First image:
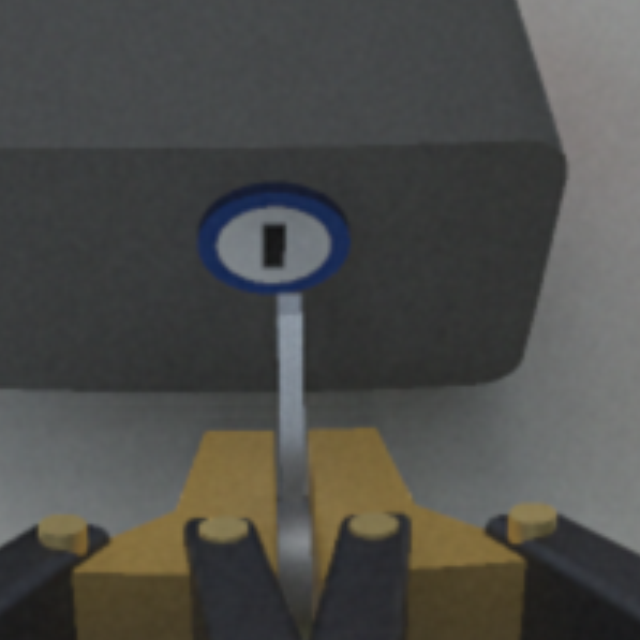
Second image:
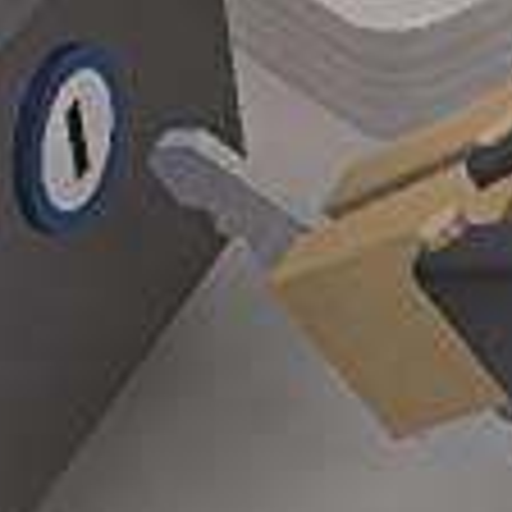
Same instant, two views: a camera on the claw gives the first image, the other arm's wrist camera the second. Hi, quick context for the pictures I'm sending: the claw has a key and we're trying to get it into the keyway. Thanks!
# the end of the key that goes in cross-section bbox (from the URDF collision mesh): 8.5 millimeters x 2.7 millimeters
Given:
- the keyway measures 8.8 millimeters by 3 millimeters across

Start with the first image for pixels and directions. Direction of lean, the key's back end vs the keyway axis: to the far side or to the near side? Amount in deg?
Far side, 33 degrees
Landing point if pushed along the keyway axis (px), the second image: (86, 134)
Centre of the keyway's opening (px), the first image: (273, 246)
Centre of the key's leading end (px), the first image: (289, 295)
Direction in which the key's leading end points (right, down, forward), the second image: [-0.82, -0.57, -0.07]
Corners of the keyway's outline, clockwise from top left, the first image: (261, 223), (285, 222), (285, 268), (262, 268)
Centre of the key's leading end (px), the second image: (156, 146)

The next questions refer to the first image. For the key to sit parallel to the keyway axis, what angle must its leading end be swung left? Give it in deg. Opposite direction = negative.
1
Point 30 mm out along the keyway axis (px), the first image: (278, 441)

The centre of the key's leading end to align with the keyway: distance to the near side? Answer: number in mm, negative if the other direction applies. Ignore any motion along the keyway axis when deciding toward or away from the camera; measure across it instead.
0.5
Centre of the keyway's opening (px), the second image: (77, 140)
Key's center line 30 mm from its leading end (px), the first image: (292, 534)

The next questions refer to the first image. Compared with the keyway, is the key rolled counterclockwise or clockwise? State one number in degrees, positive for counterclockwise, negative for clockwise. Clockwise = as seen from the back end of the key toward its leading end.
0
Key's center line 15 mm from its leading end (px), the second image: (279, 231)
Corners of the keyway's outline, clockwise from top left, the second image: (77, 96), (90, 166), (76, 183), (64, 112)
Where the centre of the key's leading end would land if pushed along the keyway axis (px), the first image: (287, 248)
